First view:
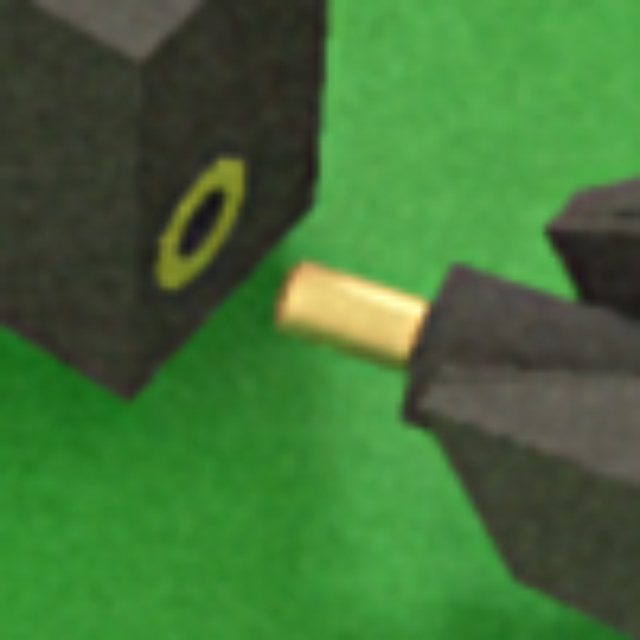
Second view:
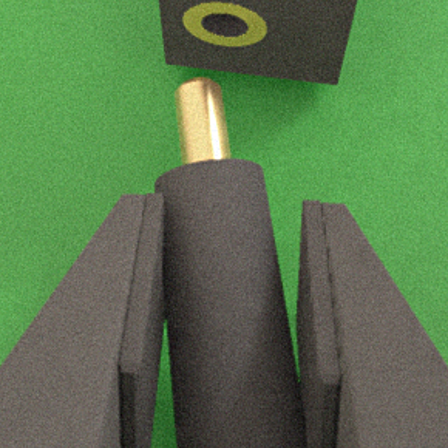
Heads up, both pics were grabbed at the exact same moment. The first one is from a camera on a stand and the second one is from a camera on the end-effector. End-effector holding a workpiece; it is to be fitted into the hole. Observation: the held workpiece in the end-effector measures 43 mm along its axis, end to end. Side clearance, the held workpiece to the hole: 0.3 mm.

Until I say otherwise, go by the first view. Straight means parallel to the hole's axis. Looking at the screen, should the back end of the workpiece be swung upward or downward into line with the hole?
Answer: downward
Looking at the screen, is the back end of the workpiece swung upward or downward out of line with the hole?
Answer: upward
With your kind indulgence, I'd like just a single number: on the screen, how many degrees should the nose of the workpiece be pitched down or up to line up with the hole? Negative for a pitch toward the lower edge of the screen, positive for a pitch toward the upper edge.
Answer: +12°
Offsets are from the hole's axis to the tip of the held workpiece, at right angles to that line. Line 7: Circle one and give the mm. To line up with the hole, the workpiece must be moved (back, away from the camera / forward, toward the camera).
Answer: Back, away from the camera, 2.0 mm
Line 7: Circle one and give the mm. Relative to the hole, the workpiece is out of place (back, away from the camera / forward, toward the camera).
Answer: Forward, toward the camera, 2.0 mm
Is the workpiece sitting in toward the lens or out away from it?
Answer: in
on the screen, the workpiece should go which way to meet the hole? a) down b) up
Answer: b
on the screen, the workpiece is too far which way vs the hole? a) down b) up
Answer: a
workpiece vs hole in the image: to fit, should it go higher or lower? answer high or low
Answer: high
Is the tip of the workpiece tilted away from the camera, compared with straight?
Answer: No
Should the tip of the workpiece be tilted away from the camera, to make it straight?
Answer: Yes
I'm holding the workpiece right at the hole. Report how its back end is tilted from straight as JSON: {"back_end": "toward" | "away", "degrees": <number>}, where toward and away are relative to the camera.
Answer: {"back_end": "away", "degrees": 10}
